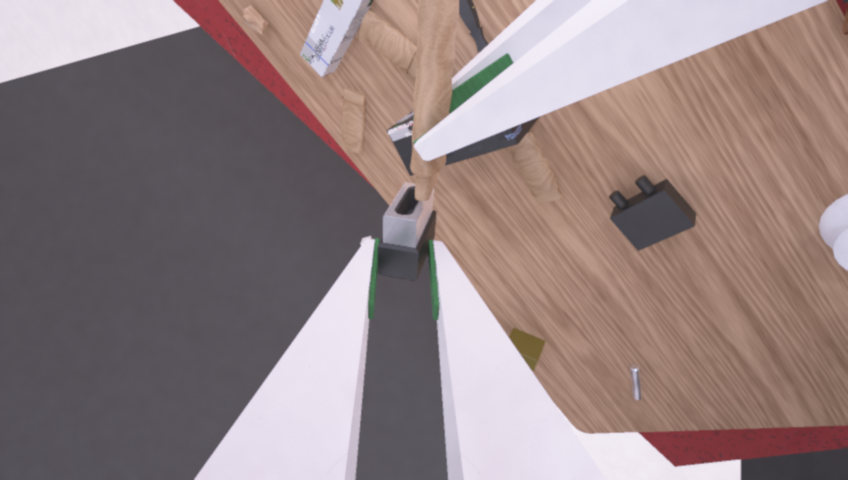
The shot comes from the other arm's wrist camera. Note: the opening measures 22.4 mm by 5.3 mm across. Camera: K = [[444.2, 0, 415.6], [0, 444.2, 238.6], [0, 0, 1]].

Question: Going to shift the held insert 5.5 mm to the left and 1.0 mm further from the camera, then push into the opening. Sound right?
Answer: Yes. It's already straight, so go ahead.

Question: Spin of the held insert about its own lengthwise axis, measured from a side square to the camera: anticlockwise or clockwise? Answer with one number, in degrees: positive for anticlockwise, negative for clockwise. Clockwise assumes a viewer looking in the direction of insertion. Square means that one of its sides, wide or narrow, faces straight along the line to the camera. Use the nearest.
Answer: -9

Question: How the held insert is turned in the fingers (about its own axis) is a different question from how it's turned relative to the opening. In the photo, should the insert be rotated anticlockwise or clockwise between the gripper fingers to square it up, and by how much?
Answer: It should be rotated 13° anticlockwise between the fingers.

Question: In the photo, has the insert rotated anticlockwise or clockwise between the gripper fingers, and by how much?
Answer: It has rotated 13° clockwise between the fingers.

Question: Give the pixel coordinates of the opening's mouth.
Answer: [410, 199]

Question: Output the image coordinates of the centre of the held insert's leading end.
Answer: [426, 188]

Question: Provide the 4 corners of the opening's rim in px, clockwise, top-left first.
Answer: [410, 186], [424, 188], [410, 214], [394, 212]

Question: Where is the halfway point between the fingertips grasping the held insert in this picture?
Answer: [418, 136]

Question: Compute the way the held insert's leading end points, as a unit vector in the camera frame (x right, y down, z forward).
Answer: [-0.05, 0.85, 0.52]

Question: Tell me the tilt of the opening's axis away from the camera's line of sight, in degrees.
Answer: 64°

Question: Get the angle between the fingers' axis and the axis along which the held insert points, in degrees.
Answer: 53°

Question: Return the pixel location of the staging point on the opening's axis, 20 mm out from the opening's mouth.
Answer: [412, 145]

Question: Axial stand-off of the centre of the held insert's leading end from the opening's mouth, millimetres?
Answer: 5.3 mm

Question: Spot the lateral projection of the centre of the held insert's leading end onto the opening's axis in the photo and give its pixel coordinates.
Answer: [411, 186]

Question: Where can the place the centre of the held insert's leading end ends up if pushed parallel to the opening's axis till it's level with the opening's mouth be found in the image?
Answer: [426, 201]
